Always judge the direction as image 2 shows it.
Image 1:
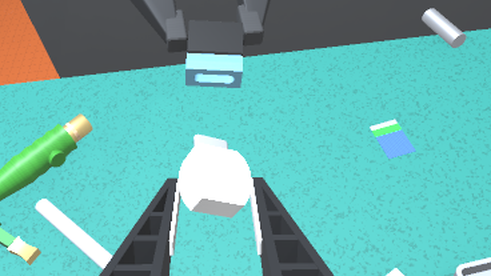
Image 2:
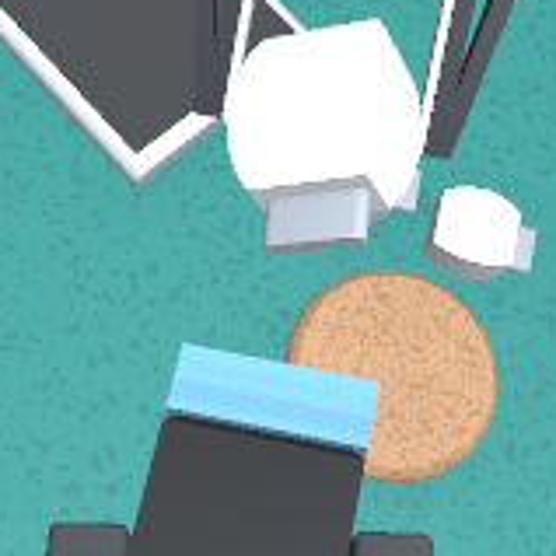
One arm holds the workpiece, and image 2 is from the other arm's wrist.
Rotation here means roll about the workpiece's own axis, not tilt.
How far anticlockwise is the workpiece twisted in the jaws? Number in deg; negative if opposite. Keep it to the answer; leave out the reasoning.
27
